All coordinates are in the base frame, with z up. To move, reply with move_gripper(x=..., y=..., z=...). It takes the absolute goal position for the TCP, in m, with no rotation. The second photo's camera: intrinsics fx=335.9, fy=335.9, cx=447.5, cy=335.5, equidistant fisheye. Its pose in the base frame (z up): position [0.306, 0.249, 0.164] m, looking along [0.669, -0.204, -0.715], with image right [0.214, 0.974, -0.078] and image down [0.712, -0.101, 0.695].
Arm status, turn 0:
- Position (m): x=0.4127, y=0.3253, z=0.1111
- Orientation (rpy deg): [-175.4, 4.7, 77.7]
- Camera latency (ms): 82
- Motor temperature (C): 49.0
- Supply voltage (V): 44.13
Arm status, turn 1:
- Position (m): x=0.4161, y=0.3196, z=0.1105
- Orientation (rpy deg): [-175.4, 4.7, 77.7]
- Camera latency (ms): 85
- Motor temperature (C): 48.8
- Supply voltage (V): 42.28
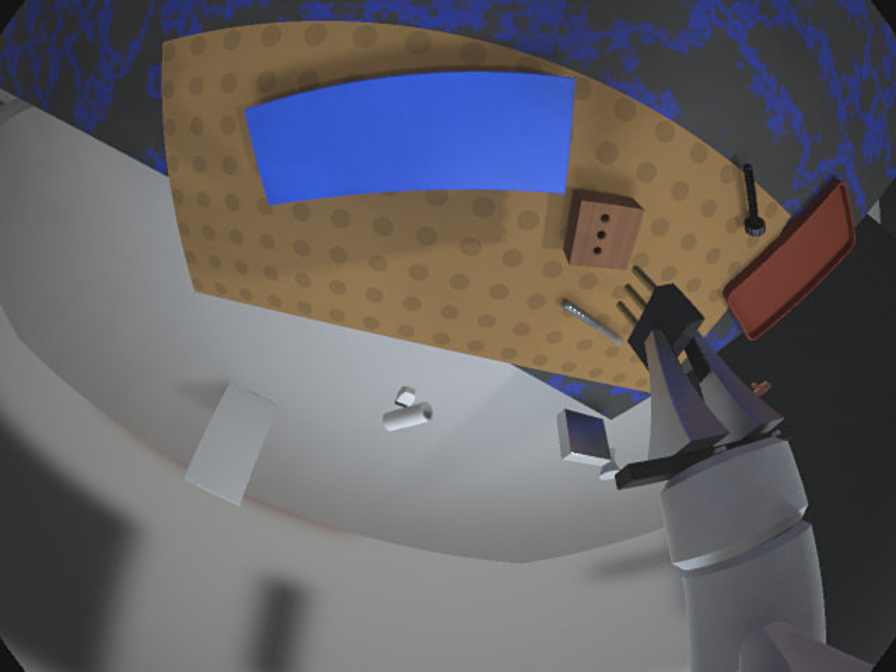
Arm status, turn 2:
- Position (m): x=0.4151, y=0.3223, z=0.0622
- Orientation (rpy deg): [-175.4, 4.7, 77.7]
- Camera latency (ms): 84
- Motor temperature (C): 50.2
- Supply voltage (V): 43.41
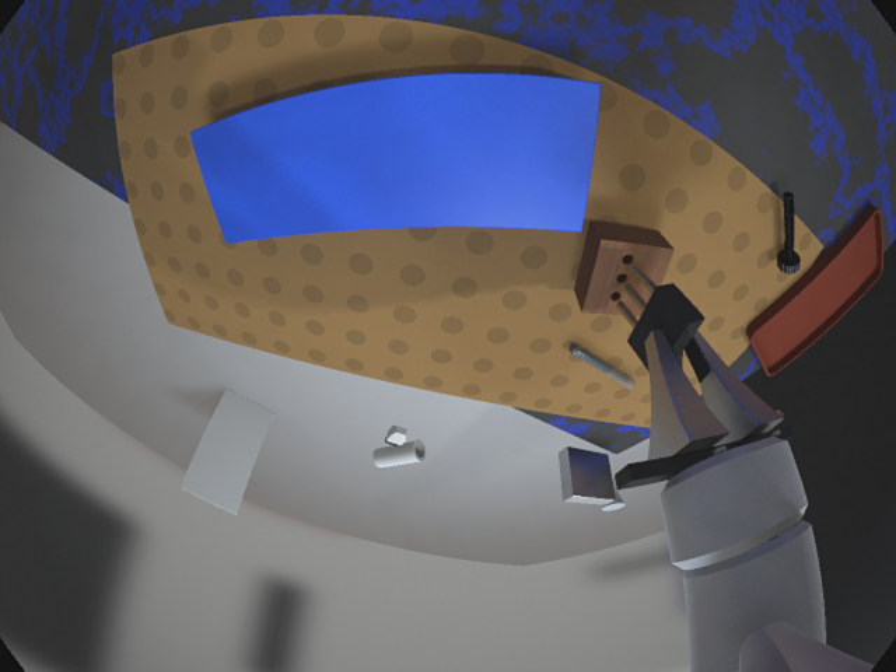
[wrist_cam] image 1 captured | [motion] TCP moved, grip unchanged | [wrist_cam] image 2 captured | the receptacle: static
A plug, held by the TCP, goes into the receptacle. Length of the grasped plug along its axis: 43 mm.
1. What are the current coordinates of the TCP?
x=0.4151, y=0.3223, z=0.0622
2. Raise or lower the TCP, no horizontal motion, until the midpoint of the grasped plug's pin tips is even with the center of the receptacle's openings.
move_gripper(x=0.4151, y=0.3223, z=0.0551)
